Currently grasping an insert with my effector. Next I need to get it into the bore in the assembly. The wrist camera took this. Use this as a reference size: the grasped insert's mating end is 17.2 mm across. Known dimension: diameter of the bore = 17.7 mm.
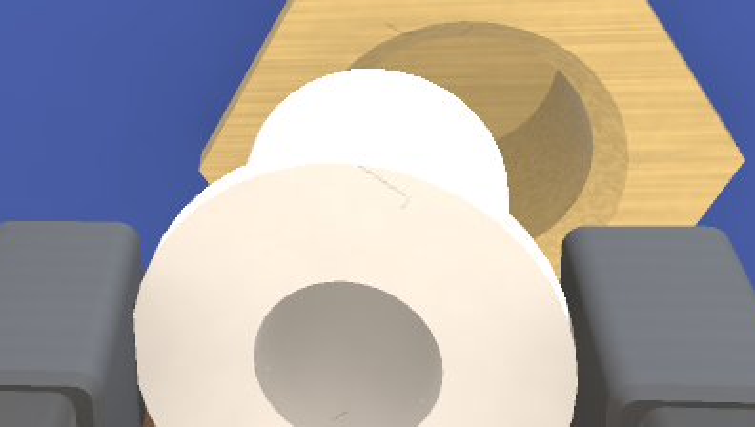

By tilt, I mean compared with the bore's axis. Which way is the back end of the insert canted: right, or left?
It's canted left.
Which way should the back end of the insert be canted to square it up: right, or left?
It should be canted right.
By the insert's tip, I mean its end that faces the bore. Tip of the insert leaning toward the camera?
No
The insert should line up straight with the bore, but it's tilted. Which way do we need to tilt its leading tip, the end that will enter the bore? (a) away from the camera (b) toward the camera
b
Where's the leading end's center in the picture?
(375, 189)
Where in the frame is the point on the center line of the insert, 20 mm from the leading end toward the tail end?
(348, 355)
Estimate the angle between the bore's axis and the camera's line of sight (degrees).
30.7°
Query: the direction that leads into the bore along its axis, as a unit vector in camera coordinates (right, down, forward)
[0.12, -0.38, 0.92]
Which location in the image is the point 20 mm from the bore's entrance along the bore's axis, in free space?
(496, 351)
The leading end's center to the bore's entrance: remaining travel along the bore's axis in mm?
3.2 mm
